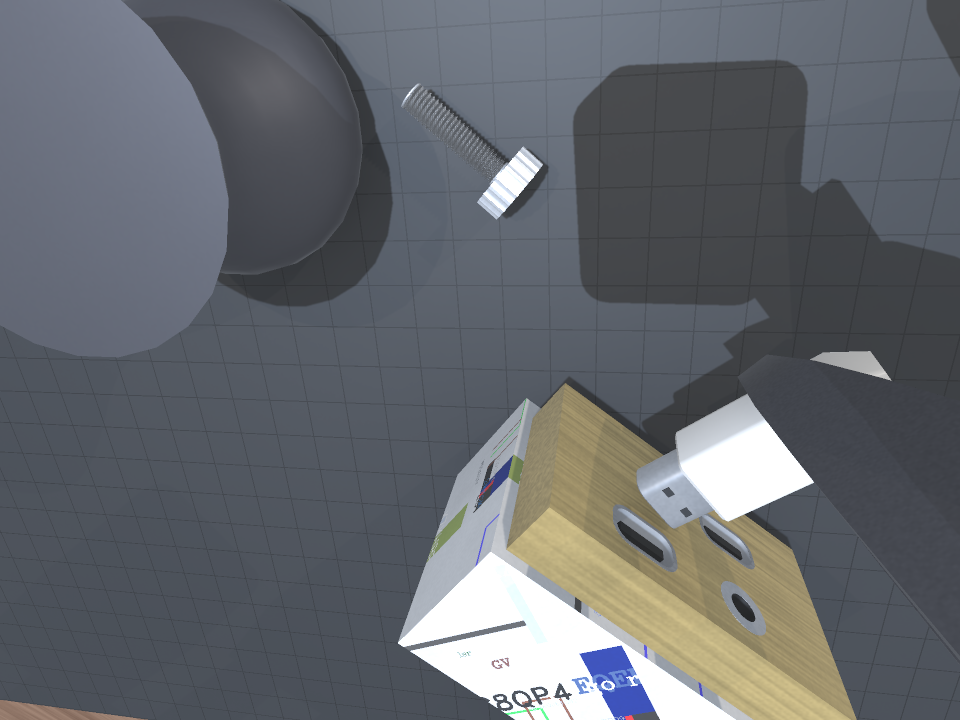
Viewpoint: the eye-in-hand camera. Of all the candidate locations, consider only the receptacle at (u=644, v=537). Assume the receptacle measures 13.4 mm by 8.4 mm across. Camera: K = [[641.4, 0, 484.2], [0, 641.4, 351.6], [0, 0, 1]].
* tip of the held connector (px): (655, 499)
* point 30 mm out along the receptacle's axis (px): (769, 431)
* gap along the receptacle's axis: 3.2 mm
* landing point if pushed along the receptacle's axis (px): (644, 508)
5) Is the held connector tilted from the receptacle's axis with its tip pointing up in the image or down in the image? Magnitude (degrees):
13.1 degrees up
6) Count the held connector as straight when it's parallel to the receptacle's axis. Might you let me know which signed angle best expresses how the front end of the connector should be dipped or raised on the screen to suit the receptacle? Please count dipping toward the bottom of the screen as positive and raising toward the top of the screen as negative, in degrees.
+13.1°
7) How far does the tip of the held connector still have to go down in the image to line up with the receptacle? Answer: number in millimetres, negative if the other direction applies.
4.0
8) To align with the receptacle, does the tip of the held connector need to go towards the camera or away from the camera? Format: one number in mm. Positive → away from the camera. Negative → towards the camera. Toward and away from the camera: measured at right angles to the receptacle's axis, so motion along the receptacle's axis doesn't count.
-7.9
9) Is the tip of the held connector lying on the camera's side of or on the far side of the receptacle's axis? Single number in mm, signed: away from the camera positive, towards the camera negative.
7.9
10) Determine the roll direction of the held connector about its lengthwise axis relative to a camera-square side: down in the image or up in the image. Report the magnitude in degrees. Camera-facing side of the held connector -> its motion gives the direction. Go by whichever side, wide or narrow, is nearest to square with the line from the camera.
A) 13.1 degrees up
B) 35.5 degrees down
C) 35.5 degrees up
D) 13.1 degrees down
B
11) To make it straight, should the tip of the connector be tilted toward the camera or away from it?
The tip should be tilted 4.2° away from the camera.
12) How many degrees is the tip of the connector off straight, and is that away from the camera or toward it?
4.2°, toward the camera
